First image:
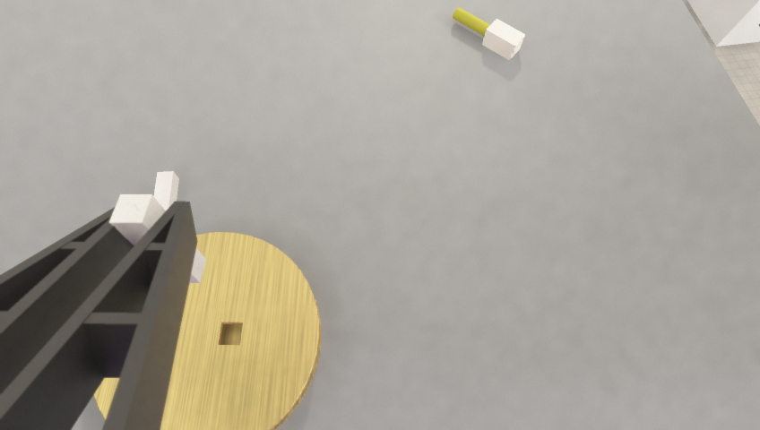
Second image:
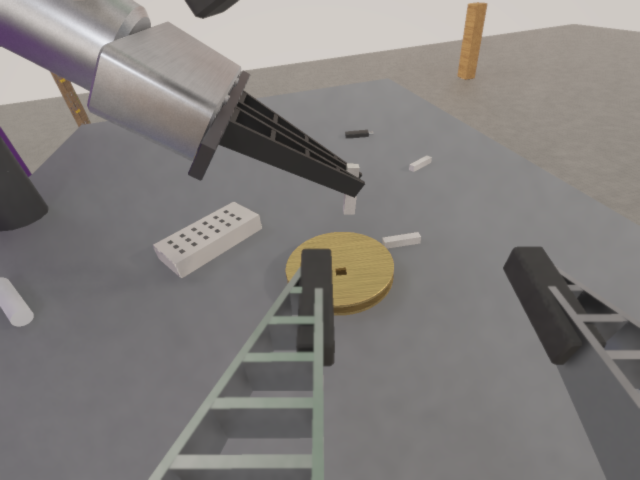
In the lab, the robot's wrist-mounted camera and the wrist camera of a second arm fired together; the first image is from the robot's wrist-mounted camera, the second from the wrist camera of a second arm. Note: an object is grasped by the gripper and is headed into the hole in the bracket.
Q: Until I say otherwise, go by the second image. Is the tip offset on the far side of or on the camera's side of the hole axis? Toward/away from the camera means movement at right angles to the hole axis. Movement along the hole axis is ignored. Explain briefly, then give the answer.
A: The second image: tip at [348, 211], hole at [340, 271]
The first image: tip at [190, 270], hole at [230, 333]
Let g be the gap along the axis, d the offset away from the second image's camera, and s the offset to the right in the second image
s ≈ 7.8 mm
In the second image it looks 38.7 mm out along the axis: 0.73 g + 0.68 d - 0.01 s = 38.7
In the first image it looks 18.6 mm out along the axis: 0.32 g + 0.86 d + 0.39 s = 18.6
Solving: g = 55.5 mm, d = -2.6 mm
=> Camera's side
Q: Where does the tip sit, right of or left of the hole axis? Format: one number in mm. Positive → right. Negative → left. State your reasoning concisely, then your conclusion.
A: Tip at [348, 211], hole at [340, 271]
Gap along the axis ≈ 55.8 mm
Pushed straight in, it lands at [351, 273]
Its miss has a component of 10.3 px right
Scale that way ≈ 1.31 px/mm
Offset = 10.3 / 1.31 = 7.9 mm
=> +7.9
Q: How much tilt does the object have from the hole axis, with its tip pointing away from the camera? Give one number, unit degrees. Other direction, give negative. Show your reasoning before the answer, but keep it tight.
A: Tip at [348, 211]
30 mm back along its center line: [352, 169]
If it were straight, that would be at [346, 170]
The difference has a component of 1.8 px away from the camera
At about 0.75 px/mm, that's 1.8 / 0.75 = 2.4 mm
Its tail end leans asin(2.4 / 30) = 5° that way, so its tip points towards the camera
=> -5
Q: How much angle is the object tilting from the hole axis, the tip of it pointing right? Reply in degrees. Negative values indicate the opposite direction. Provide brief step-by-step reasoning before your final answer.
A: Tip at [348, 211]
30 mm back along its center line: [352, 169]
If it were straight, that would be at [346, 170]
The difference has a component of 6.1 px right
At about 1.64 px/mm, that's 6.1 / 1.64 = 3.7 mm
Its tail end leans asin(3.7 / 30) = 7° that way, so its tip points left
=> -7
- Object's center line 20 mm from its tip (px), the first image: [156, 235]
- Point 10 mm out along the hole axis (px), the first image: [222, 328]
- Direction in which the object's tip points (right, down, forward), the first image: [0.04, 0.53, 0.85]
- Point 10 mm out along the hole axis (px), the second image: [340, 261]
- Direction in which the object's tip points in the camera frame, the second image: [-0.04, 0.83, 0.55]
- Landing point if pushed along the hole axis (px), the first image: [241, 313]
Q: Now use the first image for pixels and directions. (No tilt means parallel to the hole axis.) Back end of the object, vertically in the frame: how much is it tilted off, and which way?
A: 7°, up
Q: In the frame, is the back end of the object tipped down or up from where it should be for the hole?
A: up
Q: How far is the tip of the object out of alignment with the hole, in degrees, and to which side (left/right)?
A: 4 degrees, right
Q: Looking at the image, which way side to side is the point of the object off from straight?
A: Right
